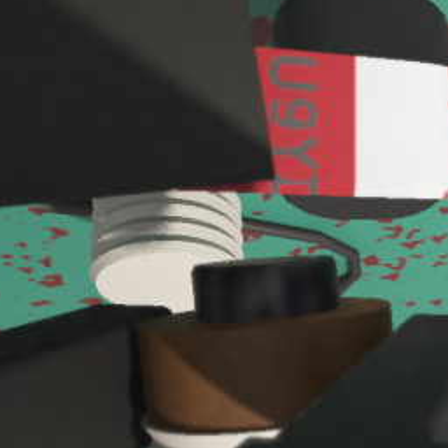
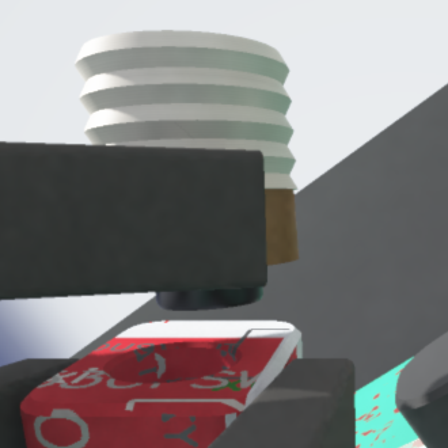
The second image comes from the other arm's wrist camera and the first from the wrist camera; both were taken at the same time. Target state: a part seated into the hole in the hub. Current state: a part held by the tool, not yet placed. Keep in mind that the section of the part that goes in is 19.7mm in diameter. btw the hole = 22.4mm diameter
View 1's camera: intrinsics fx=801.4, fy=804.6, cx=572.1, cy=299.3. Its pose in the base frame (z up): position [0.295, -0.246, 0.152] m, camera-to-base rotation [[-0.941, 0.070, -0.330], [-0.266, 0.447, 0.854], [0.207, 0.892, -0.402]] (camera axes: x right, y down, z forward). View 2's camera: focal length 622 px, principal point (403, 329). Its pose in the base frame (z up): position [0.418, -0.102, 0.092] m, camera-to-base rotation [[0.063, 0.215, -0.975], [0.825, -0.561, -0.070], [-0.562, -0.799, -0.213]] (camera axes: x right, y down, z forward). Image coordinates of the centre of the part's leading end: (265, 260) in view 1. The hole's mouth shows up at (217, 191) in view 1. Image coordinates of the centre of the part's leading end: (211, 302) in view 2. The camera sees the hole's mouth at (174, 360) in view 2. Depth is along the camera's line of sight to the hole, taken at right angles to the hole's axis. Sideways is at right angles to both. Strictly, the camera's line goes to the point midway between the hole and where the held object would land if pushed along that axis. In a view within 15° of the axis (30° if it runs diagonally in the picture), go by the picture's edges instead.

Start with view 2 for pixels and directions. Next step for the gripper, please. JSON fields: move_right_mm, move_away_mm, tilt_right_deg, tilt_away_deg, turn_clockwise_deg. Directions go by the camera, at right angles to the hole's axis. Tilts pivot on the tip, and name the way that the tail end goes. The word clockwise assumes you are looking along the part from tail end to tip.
{"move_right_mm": -7.5, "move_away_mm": -3.8, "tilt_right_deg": 1, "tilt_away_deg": -5, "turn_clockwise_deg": 0}
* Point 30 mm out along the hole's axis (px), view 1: (222, 412)
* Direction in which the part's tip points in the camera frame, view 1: [-0.05, -0.99, -0.12]
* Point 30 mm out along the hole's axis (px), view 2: (157, 196)
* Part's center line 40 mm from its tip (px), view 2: (188, 81)
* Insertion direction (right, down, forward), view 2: [0.00, 0.96, 0.27]
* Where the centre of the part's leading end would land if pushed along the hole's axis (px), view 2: (215, 350)
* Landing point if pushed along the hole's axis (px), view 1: (264, 192)
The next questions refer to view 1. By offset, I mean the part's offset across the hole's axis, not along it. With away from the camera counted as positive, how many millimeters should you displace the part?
-6.0 mm
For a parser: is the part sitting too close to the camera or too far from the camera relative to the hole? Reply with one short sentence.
It is too far from the camera.
